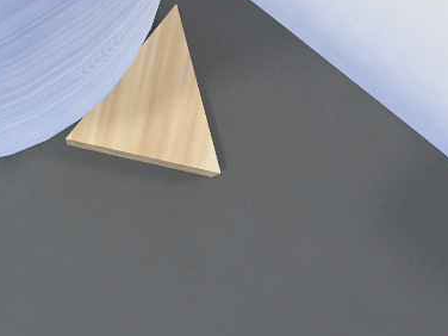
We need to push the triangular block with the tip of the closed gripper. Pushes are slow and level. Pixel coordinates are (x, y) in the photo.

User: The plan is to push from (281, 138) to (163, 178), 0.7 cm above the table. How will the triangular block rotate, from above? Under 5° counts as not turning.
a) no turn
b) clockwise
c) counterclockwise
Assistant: b
